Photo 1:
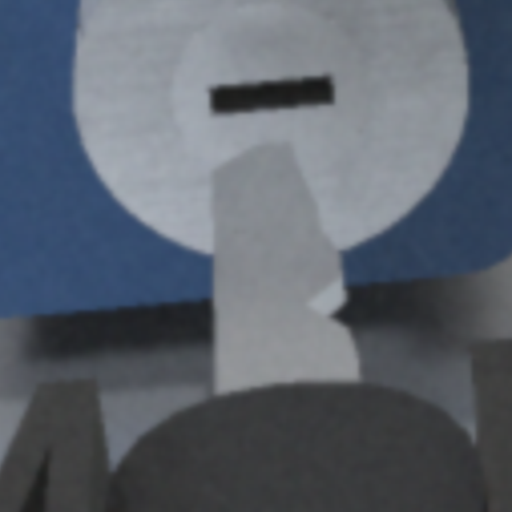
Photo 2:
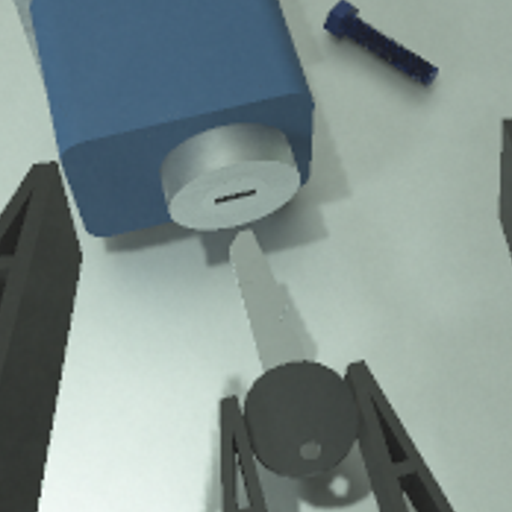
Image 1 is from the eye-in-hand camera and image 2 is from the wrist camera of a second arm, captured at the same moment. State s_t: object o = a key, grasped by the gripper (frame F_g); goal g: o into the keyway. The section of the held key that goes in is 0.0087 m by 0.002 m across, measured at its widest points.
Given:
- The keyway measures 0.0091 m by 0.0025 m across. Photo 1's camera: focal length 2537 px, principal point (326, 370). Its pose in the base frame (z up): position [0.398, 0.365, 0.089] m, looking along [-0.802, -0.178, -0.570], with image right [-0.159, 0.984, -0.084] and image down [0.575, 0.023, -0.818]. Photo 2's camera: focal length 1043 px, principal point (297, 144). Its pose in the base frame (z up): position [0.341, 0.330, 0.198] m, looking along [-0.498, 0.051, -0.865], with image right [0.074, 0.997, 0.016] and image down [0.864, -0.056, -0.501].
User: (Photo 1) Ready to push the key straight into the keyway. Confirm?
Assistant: Yes. It's lined up and straight, so guide it straight in.
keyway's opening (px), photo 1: (271, 95)
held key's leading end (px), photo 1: (274, 155)
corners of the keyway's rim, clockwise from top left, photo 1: (207, 86), (332, 74), (335, 103), (211, 115)
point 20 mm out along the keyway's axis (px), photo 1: (280, 239)
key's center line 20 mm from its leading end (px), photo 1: (284, 311)
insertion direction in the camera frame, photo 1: [-0.05, -0.57, 0.82]
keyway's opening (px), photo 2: (235, 196)
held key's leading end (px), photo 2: (245, 232)
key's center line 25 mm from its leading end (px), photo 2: (277, 342)
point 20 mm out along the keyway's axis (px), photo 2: (259, 279)
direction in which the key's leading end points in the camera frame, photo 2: [-0.28, -0.83, 0.48]
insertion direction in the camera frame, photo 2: [-0.28, -0.83, 0.48]
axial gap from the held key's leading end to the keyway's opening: 9 mm
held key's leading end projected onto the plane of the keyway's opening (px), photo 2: (235, 196)
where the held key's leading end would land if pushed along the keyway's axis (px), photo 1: (270, 95)
